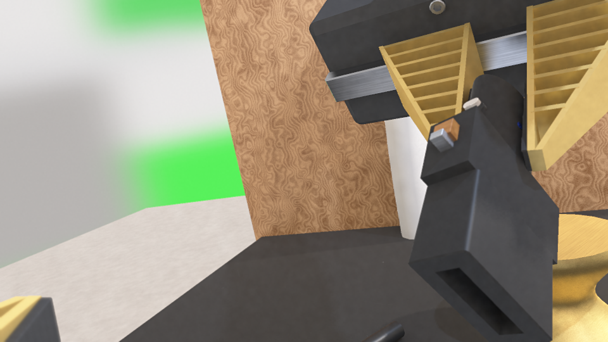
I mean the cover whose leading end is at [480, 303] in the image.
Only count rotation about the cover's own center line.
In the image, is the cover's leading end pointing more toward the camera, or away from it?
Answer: Toward

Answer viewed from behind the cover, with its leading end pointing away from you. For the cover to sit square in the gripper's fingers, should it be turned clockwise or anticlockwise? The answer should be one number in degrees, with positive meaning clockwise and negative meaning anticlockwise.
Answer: -18.7

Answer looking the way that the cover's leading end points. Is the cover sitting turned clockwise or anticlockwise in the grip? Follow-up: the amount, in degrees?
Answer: 18.7° clockwise

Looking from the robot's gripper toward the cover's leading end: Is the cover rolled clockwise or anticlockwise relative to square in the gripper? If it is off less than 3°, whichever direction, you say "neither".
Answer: Clockwise
